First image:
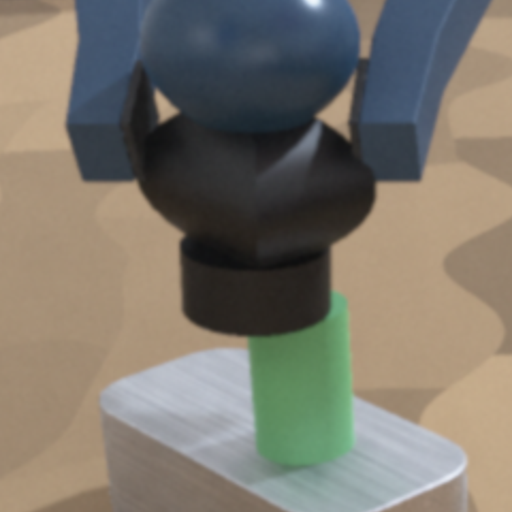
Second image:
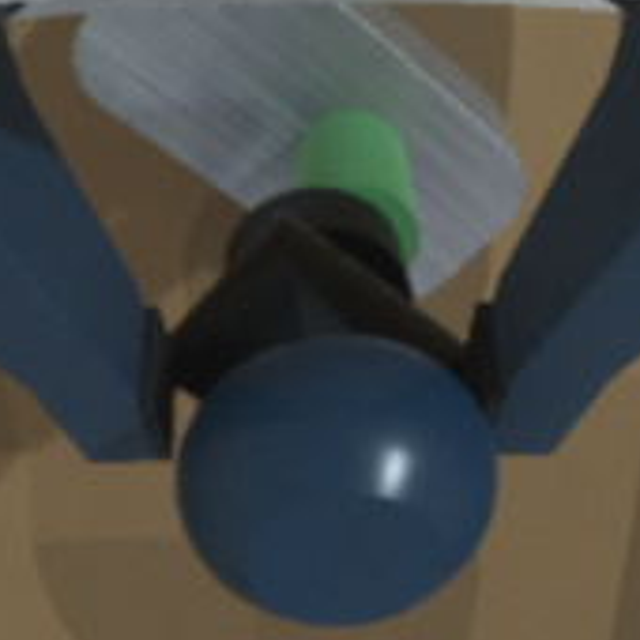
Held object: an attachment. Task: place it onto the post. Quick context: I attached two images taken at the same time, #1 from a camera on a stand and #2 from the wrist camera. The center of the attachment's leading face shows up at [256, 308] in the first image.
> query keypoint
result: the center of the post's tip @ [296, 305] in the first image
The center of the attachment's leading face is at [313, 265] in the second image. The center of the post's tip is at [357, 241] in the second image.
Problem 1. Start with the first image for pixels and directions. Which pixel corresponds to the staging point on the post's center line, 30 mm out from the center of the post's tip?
[284, 134]
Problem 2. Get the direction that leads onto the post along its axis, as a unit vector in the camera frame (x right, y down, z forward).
[0.05, 0.87, 0.49]
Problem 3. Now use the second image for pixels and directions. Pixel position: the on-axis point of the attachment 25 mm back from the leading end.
[325, 371]
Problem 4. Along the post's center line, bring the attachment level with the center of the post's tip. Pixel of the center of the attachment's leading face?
[313, 262]
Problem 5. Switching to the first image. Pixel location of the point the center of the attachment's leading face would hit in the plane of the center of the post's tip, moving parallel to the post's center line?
[257, 312]
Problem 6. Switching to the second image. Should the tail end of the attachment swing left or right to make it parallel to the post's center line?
left
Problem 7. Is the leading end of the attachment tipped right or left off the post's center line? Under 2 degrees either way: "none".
left
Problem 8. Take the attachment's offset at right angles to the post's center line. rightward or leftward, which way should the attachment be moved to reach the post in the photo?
rightward
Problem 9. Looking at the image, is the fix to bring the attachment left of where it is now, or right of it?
The fix is to bring it right.
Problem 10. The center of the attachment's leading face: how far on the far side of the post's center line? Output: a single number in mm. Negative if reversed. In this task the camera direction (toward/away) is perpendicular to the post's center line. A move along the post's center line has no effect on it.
3
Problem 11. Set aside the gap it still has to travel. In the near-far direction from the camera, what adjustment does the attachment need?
Move it nearer the camera.
